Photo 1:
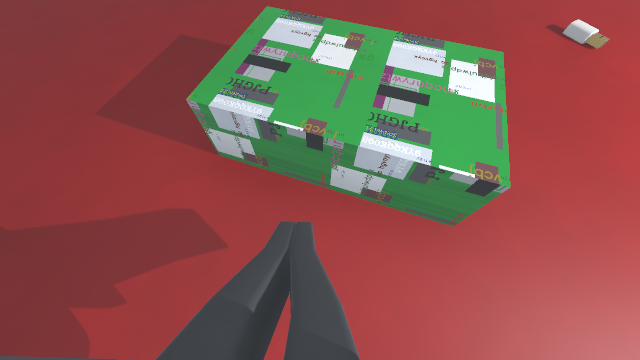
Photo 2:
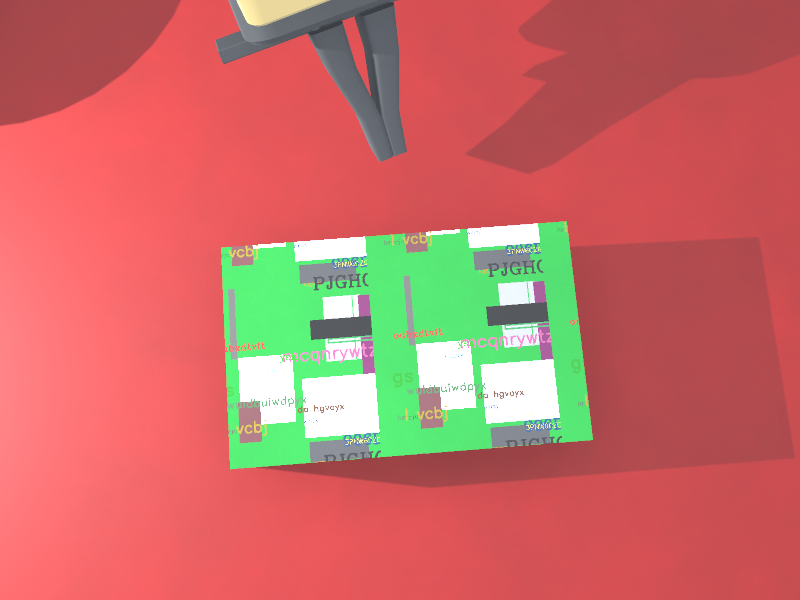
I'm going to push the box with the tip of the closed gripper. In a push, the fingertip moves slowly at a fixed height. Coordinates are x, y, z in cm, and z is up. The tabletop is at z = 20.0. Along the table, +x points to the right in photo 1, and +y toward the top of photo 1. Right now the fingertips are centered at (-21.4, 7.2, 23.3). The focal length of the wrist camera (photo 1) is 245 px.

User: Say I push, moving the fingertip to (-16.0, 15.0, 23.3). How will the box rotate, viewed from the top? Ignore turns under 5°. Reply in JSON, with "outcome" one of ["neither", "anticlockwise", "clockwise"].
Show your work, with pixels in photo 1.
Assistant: The push goes from (295, 242) to (396, 111).
In photo 1, it goes mostly up.
The center of mass is at (352, 107). Projected to the push's height, it's at (353, 96).
The push's line passes right of the center of mass.
Pushing up, right of the center of mass, turns it counterclockwise.
Answer: {"outcome": "anticlockwise"}

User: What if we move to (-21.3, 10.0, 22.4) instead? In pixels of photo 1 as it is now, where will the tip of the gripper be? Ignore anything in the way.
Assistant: (303, 193)

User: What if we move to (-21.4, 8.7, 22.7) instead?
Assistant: (298, 215)

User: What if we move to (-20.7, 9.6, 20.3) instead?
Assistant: (314, 217)
